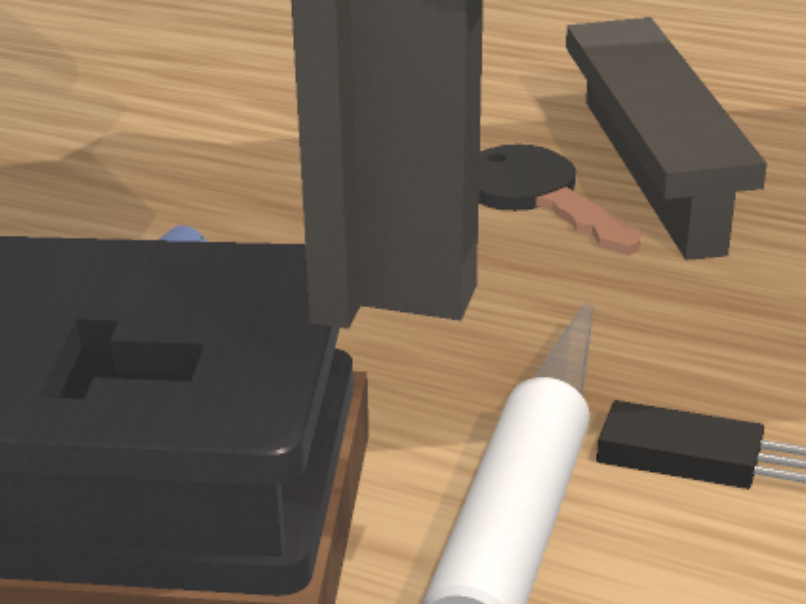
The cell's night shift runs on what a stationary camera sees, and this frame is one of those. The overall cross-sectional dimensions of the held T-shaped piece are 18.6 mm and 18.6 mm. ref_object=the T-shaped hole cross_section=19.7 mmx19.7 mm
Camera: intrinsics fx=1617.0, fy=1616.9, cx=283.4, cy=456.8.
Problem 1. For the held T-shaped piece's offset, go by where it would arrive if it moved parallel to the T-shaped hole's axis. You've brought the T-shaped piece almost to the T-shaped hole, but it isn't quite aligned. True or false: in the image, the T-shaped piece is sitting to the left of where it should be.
False

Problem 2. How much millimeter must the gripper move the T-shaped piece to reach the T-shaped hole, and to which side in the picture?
37.0 mm to the left

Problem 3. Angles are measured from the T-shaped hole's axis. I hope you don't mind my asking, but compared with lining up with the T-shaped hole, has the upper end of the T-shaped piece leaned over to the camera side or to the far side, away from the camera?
Camera side

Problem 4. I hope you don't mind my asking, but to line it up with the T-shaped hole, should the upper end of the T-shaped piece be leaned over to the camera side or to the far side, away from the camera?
Far side

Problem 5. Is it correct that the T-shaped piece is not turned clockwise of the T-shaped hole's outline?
No

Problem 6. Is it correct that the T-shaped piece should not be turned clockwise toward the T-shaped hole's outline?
Yes

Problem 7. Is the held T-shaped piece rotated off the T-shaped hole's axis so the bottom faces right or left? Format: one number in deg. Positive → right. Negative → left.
0

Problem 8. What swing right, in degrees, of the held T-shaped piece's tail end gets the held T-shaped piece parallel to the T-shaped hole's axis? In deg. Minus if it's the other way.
0

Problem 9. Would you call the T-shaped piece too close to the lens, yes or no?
Yes

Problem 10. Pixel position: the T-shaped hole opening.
[127, 359]

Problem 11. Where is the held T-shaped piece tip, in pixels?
[399, 292]

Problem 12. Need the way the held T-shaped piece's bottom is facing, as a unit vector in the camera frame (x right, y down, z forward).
[0.06, 0.76, 0.65]

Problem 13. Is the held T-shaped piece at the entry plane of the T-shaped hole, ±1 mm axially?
no

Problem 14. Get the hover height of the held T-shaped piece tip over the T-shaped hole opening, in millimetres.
9.7

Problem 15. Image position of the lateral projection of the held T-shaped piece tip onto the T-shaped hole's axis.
[119, 298]

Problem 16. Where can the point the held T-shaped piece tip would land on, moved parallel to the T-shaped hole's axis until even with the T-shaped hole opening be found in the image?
[400, 355]

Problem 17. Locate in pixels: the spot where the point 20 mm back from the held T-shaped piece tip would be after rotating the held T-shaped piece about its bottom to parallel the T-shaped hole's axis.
[397, 153]

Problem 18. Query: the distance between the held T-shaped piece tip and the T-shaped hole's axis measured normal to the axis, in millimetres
37.2
